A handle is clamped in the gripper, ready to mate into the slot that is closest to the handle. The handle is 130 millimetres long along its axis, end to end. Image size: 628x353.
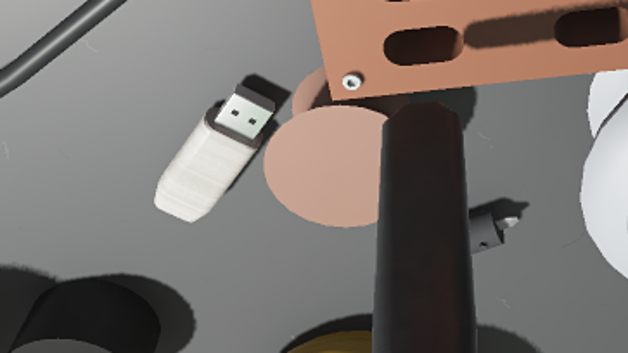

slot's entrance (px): [423, 46]
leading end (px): [422, 110]
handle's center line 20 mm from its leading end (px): [423, 197]
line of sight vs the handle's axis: 46.3°
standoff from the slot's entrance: 1.90 cm
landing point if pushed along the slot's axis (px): [422, 53]
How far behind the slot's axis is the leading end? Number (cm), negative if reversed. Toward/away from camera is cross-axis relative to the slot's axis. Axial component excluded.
0.18
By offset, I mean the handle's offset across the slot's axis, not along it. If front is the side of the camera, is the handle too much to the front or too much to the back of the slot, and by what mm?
Too much to the back, 1.8 mm.
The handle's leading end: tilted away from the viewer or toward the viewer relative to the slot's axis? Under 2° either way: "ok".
toward
